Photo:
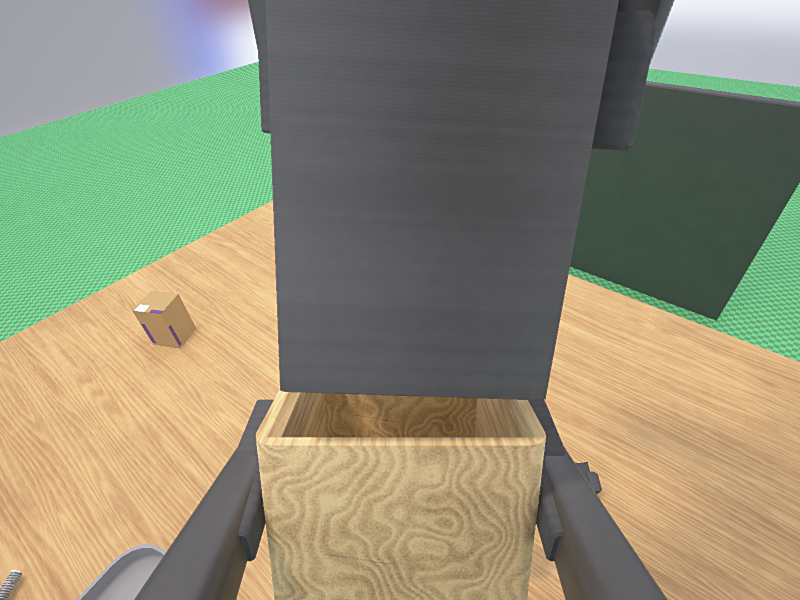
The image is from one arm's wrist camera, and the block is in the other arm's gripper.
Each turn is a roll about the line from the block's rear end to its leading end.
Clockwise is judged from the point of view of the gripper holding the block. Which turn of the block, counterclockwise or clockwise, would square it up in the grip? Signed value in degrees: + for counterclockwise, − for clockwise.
-27
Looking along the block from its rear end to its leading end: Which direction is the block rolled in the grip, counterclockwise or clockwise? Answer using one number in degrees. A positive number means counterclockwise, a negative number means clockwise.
27
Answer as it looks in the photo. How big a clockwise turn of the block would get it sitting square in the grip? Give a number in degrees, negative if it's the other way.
27
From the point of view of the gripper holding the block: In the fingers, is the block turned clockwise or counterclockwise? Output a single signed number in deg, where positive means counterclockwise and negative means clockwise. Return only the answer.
27
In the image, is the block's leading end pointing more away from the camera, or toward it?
away
